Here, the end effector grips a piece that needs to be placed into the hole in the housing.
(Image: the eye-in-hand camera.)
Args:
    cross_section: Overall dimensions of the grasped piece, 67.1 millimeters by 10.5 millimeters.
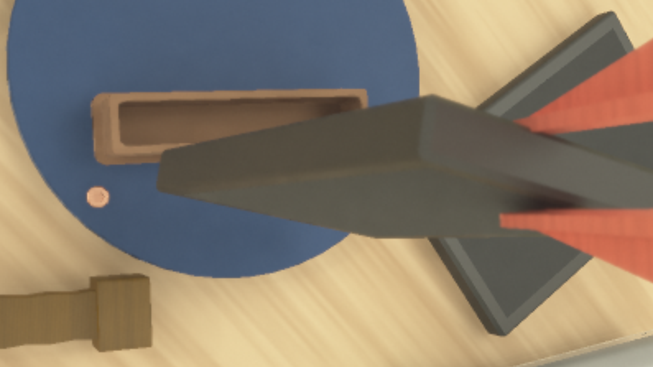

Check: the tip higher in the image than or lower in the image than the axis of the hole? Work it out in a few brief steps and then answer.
Tip at (277, 197), hole at (247, 119)
Gap along the axis ≈ 14.7 mm
Pushed straight in, it lands at (261, 198)
Its miss has a component of 79.7 px down in the image
Scale that way ≈ 3.66 px/mm
Offset = 79.7 / 3.66 = 21.8 mm
So: lower

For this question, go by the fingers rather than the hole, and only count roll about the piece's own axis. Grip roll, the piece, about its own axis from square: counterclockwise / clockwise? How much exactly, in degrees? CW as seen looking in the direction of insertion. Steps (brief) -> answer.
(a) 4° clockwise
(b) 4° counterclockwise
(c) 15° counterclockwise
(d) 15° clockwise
Across its tip, its midline runs from (275, 212) to (280, 182)
Square in the fingers, that would run from (278, 212) to (276, 182)
So it's rolled about 15° clockwise
So: d

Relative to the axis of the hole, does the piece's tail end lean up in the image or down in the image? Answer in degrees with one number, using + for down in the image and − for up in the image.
0

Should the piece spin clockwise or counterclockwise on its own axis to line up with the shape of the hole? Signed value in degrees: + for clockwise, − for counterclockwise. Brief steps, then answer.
Across its tip, its midline runs from (275, 212) to (280, 182)
Matched to the hole, that would run from (278, 212) to (276, 182)
So it's rolled about 15° clockwise
So: -15

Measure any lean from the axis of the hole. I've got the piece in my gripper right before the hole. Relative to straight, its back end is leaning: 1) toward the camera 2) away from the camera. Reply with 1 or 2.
2

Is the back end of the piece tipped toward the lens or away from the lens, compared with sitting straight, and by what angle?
Away from the lens, 12°

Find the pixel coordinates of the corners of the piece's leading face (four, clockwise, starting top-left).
(164, 155), (378, 206), (375, 234), (158, 187)

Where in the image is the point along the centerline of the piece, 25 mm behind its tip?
(329, 193)

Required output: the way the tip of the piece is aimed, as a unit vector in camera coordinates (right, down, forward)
[-0.60, 0.04, 0.80]

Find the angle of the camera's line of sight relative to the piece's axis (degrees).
29

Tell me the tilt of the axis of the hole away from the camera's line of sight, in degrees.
17

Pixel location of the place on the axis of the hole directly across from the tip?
(263, 114)
